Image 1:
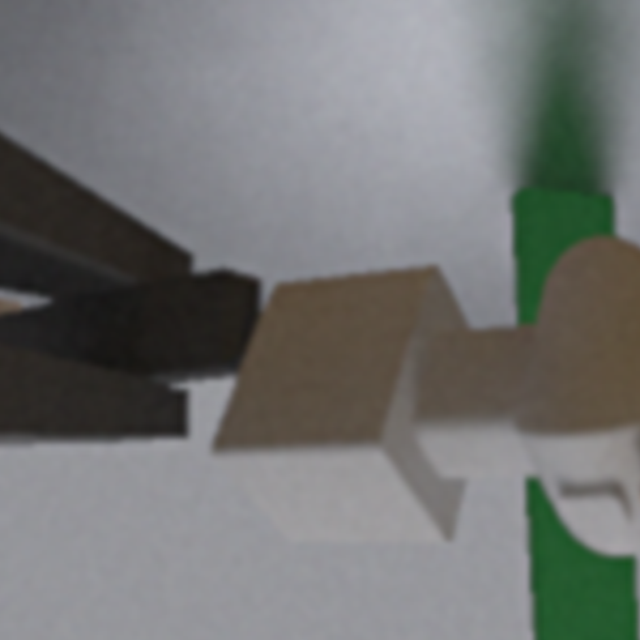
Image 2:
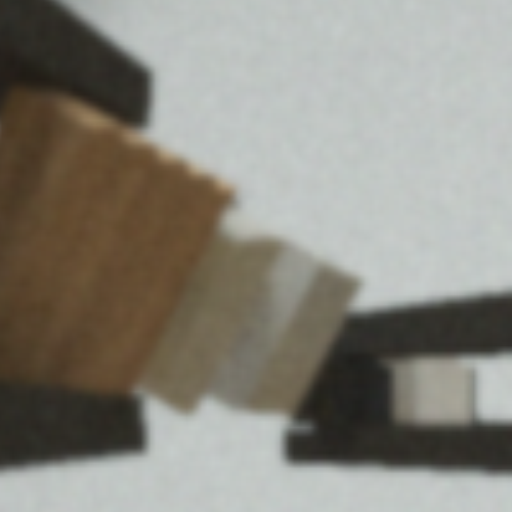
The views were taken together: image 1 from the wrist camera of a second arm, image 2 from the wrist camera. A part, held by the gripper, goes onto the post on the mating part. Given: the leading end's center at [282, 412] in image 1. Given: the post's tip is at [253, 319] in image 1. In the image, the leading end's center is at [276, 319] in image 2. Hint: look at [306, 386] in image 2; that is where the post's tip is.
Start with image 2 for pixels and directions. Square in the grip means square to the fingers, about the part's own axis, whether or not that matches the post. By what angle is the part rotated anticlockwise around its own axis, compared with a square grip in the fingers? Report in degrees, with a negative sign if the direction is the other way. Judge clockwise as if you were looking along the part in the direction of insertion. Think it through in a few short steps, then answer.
Across its leading end, its midline runs from [239, 389] to [314, 249]
Square in the fingers, that would run from [277, 399] to [276, 241]
So it's rolled about 31° clockwise
Answer: -31

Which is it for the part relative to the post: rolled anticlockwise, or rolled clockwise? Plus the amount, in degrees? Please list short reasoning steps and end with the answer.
Across its leading end, its midline runs from [239, 389] to [314, 249]
Matched to the post, that would run from [277, 399] to [276, 241]
So it's rolled about 31° clockwise
Answer: Clockwise, 31°

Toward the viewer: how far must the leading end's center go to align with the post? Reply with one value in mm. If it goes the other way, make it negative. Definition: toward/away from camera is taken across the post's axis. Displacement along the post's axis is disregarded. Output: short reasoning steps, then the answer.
Image 2: leading end at [276, 319], post at [306, 386]
Image 1: leading end at [282, 412], post at [253, 319]
Let g be the gap along the axis, d the offset away from image 2's camera, and s the offset downward in image 2
s ≈ -7.6 mm
In image 2 it looks 5.5 mm out along the axis: 0.28 g + 0.96 d + 0.08 s = 5.5
In image 1 it looks 1.7 mm out along the axis: 0.79 g + 0.53 d + 0.3 s = 1.7
Solving: g = 1.0 mm, d = 6.1 mm
Answer: 6.1

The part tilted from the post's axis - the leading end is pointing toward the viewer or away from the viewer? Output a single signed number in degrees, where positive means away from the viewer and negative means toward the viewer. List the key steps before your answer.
If it were straight, the part would be seen about 18° from end-on
It's seen about 22° from end-on
Its tail end leans 22 - 18 = 4° away from the viewer, so its leading end points toward the viewer
Answer: -4

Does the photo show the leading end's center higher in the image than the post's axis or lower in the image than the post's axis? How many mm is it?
Higher, 7.6 mm

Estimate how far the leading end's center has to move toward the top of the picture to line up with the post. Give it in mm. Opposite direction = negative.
-7.6
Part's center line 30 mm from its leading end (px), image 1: [567, 398]
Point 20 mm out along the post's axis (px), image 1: [429, 296]
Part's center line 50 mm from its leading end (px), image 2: [95, 267]
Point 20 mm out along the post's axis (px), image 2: [260, 378]
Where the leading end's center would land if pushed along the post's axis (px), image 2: [278, 320]
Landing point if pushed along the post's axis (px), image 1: [275, 413]

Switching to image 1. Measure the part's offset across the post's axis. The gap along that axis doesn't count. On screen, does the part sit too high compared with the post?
No

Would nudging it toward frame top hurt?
No
